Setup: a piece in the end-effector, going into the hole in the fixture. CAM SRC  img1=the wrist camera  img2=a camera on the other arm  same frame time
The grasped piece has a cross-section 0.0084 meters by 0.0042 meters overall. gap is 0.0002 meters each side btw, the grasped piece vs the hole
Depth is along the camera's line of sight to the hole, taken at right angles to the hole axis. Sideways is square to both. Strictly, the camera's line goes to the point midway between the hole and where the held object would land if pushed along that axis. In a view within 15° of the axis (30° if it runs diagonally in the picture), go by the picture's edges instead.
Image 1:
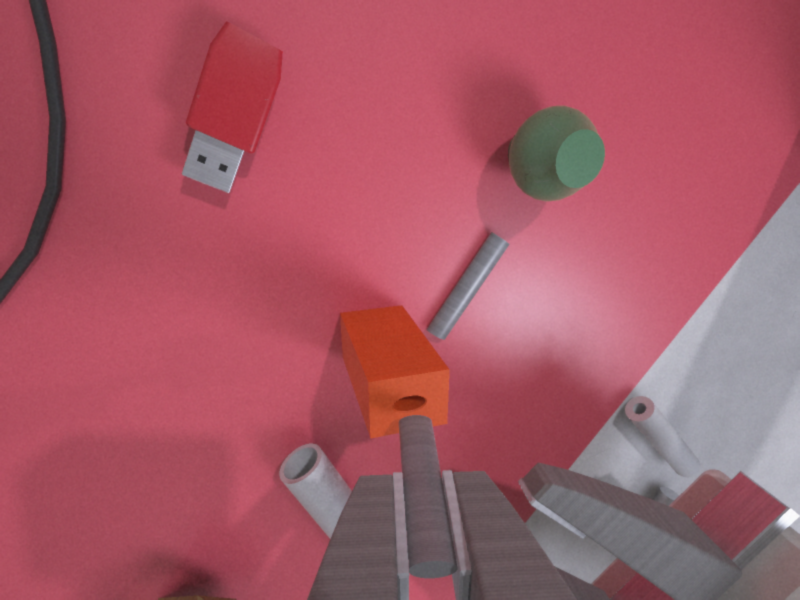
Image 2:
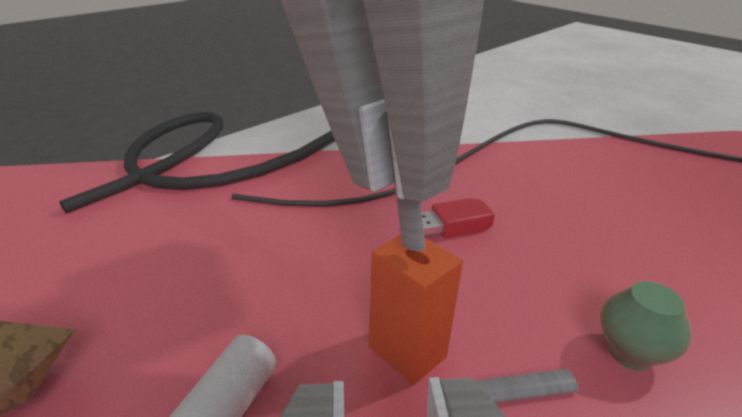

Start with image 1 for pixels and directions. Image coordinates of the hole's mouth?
[409, 404]
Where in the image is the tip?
[415, 422]
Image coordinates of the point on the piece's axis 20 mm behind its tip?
[422, 482]
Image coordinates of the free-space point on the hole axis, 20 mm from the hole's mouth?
[436, 456]
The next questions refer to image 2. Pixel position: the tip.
[413, 246]
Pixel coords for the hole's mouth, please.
[417, 255]
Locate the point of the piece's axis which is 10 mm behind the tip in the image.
[409, 214]
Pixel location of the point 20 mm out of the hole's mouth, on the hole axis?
[422, 199]
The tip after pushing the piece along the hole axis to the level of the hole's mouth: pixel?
[412, 258]
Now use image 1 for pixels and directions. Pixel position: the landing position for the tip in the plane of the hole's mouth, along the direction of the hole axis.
[409, 410]
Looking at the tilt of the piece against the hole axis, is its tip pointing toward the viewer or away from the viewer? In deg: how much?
5.5 degrees away
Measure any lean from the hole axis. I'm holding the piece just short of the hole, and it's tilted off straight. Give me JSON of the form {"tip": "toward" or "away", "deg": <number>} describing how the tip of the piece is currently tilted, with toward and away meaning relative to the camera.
{"tip": "away", "deg": 5.5}
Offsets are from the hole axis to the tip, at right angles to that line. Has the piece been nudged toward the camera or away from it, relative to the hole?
Away from it
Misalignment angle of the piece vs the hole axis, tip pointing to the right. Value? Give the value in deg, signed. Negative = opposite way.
12.3
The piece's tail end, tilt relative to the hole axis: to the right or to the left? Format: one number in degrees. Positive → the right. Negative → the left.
-12.3
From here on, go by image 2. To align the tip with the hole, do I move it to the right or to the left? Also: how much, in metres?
0.001 m right
